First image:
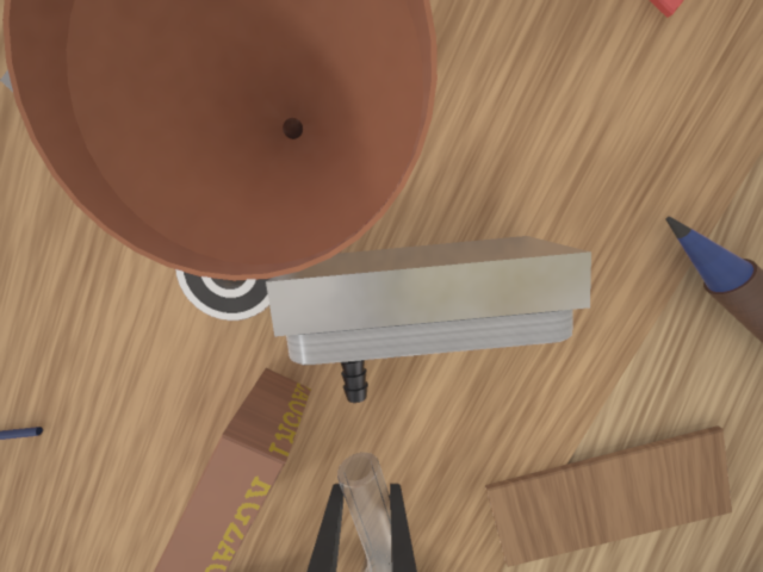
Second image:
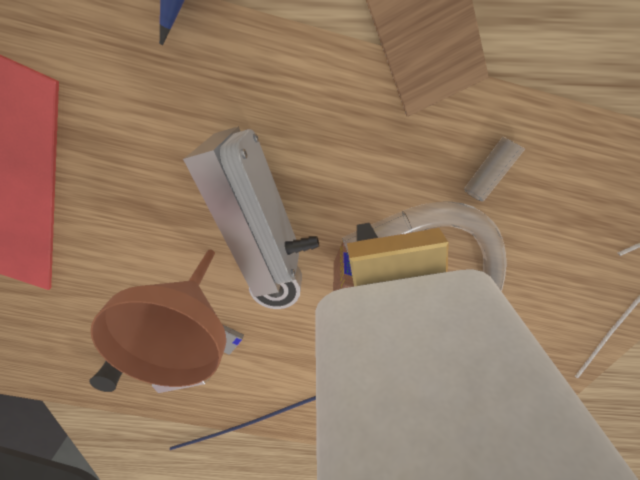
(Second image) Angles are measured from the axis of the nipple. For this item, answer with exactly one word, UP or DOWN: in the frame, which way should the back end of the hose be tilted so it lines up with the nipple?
DOWN
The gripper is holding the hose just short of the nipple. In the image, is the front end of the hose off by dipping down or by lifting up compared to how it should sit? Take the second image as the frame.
down
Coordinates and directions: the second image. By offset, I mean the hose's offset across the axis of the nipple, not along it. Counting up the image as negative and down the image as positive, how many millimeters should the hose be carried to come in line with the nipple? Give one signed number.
-7 mm
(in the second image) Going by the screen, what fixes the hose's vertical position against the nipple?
Bring it higher
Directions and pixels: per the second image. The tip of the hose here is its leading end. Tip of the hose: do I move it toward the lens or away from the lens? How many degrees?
Away from the lens, 2°
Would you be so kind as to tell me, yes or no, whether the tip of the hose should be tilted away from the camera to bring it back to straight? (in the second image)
Yes
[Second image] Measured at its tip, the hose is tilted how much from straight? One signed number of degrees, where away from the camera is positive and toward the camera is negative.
-2°
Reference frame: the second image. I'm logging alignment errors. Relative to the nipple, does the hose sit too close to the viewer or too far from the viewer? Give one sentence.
It sits too close to the viewer.
